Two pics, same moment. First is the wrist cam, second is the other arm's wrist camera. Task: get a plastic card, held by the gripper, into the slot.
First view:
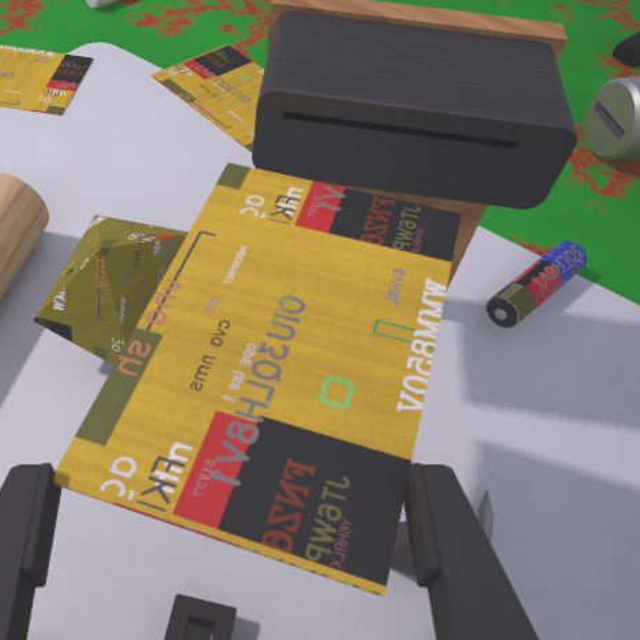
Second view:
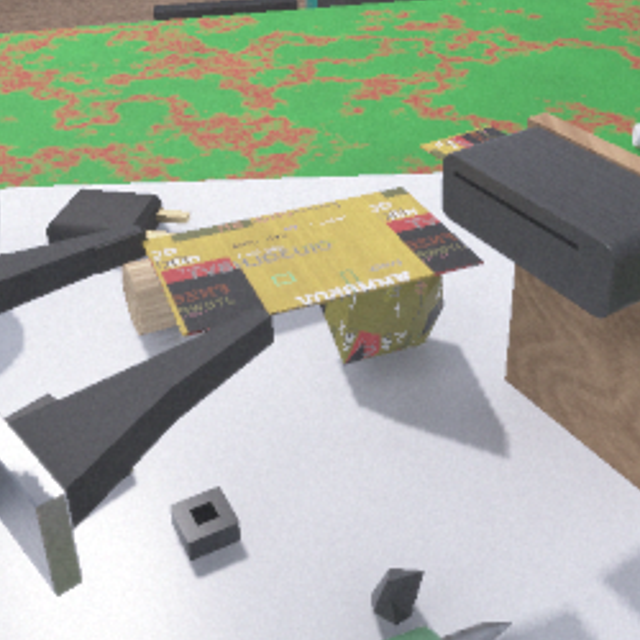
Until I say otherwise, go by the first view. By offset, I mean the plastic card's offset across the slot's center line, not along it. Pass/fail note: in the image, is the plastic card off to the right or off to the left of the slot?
Off to the left
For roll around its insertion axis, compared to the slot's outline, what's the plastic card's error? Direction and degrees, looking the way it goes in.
Counterclockwise 2.9°
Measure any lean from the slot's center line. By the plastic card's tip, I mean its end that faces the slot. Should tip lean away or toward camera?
toward
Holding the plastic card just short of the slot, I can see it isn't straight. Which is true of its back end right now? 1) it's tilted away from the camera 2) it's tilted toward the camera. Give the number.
2
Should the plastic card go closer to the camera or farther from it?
Closer
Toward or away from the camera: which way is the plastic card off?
Away from the camera
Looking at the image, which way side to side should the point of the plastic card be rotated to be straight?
Left
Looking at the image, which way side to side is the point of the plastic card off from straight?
Right
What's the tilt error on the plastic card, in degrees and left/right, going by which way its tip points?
10.6° right
